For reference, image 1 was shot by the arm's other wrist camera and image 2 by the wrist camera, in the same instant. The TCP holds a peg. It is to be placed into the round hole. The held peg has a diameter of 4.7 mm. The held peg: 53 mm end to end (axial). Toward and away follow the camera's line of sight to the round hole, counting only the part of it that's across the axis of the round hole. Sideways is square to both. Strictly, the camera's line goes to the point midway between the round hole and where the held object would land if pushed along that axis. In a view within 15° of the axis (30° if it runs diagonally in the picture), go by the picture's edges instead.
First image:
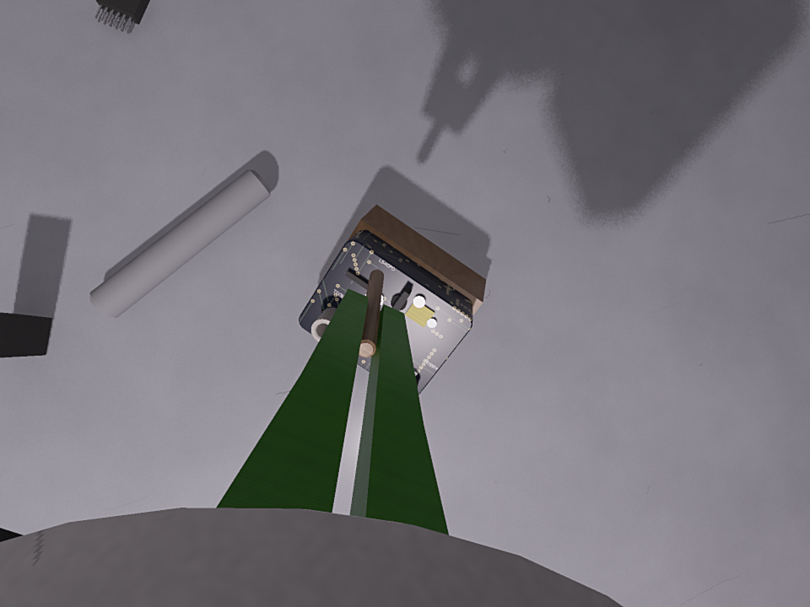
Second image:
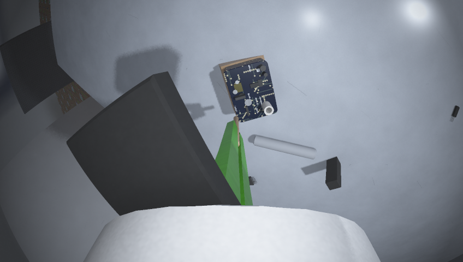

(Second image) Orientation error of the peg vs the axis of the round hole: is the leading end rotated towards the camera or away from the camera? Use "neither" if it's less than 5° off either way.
Away
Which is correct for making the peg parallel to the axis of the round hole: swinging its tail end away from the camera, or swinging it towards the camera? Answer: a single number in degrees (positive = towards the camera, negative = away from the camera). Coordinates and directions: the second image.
-8
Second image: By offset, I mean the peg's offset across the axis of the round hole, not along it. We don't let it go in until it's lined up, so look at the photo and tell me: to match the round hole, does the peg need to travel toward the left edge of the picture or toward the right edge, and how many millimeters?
Toward the right edge, 31.4 mm
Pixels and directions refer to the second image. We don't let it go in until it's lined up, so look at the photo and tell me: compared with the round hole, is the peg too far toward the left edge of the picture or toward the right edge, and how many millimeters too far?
Toward the left edge, 31.4 mm
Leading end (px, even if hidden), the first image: (377, 275)
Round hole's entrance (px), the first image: (323, 331)
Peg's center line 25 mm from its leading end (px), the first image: (372, 304)
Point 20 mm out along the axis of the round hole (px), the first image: (306, 353)
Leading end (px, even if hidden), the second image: (235, 118)
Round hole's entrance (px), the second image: (268, 110)
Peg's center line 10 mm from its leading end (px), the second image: (235, 122)
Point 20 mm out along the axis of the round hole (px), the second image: (274, 120)
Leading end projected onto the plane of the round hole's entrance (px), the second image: (235, 115)
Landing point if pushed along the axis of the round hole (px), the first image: (380, 270)
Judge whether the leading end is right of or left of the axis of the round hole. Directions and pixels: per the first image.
Right
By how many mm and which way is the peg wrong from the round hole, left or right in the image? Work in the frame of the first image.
21.6 mm right
